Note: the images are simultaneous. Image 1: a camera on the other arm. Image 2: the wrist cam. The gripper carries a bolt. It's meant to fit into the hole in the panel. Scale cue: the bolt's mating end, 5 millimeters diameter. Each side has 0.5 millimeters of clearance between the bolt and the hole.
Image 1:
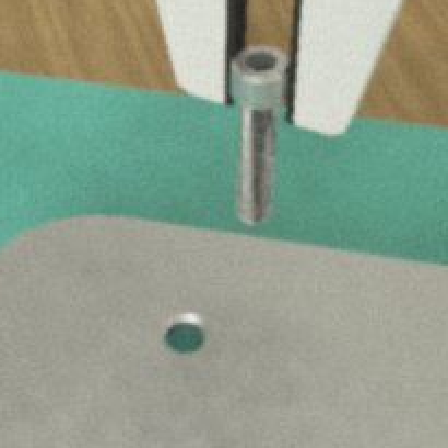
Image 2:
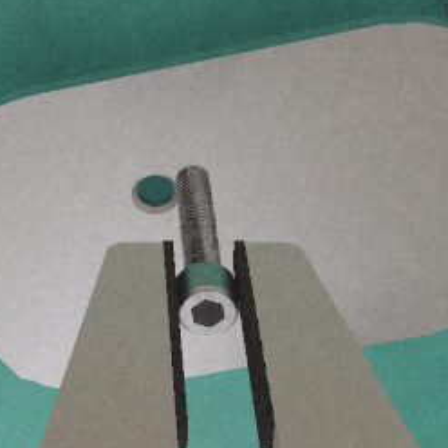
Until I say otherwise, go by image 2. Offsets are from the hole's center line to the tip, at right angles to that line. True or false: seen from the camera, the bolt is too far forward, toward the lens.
True
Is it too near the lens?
Yes
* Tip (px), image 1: (253, 213)
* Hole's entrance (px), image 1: (185, 333)
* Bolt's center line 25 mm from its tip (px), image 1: (260, 78)
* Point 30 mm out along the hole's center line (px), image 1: (185, 187)
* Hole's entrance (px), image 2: (155, 194)
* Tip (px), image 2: (192, 178)
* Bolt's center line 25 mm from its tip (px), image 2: (206, 298)
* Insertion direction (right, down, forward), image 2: [0.00, -0.42, 0.91]
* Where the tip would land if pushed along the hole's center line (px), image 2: (185, 121)
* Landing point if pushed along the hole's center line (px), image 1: (249, 282)
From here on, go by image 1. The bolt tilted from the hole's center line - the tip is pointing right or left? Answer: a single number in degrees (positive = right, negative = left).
0
